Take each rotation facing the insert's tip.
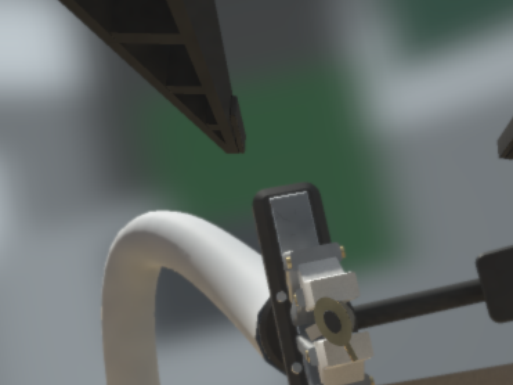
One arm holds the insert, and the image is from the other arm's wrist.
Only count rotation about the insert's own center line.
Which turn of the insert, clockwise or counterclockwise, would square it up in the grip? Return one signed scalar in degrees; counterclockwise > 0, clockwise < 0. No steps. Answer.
-16
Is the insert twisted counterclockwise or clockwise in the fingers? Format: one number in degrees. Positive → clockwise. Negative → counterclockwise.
-16
